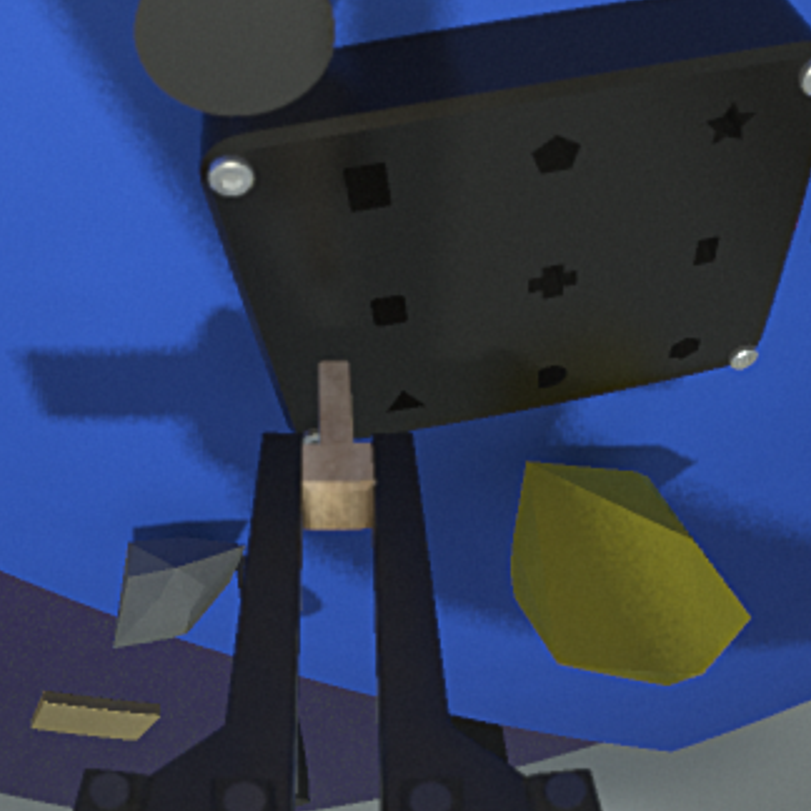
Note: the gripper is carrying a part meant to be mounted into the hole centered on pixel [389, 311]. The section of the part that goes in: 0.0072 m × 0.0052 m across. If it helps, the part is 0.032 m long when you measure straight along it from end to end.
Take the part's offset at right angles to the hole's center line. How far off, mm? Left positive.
11.1 mm
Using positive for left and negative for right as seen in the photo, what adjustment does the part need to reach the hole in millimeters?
-11.1 mm
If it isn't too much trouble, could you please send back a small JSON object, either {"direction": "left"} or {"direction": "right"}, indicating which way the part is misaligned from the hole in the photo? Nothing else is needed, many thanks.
{"direction": "left"}
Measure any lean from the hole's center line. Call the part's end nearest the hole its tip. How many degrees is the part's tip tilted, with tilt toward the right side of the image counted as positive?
1.7°
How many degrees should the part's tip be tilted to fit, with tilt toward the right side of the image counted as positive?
-1.7°
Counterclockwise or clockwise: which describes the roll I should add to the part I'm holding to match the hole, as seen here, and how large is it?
Counterclockwise, 9.3°.
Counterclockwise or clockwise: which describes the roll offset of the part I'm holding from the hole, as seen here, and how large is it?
Clockwise, 9.3°.
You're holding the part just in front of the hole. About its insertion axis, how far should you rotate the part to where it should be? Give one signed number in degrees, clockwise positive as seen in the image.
-9.3°
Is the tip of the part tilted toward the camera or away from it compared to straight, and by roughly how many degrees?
Away from the camera, 17.1°
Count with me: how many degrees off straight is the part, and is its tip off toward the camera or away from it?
17.1 degrees, away from the camera.
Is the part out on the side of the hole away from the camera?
Yes
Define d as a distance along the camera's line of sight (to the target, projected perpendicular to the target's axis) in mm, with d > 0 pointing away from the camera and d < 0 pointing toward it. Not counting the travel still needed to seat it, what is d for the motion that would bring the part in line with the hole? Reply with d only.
-2.0
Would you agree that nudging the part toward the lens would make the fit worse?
No
